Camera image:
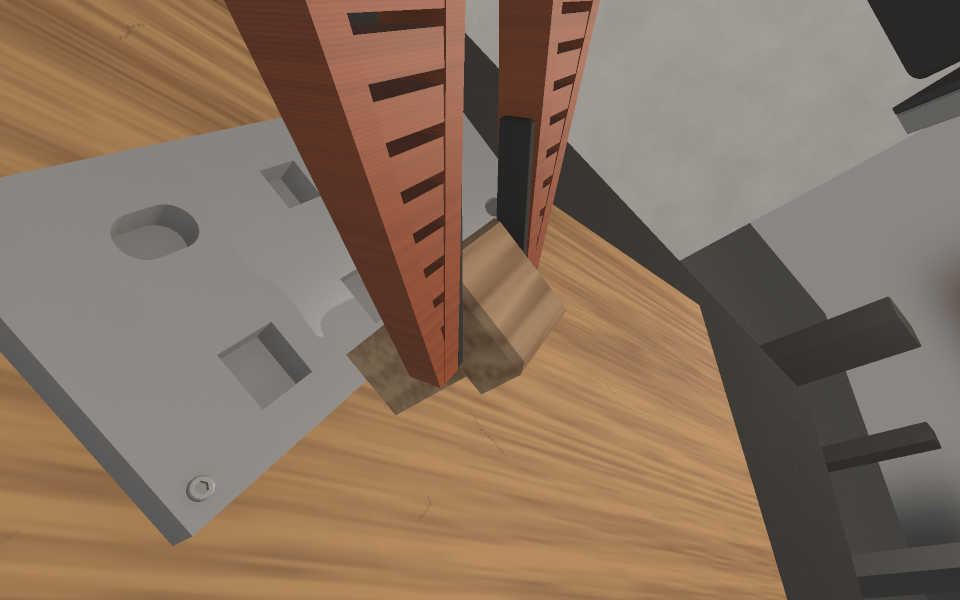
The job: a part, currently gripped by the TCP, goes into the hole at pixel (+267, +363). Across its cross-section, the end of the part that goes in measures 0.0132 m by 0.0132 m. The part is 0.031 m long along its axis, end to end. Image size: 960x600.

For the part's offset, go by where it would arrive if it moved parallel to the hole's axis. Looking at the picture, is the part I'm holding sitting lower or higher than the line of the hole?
lower
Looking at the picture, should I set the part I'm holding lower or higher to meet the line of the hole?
higher
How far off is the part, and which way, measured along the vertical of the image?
9.2 mm toward the bottom
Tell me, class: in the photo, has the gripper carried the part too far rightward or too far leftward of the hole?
It has carried it too far rightward.
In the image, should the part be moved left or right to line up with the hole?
Left
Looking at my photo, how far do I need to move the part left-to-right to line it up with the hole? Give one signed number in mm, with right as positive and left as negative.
-11.9 mm
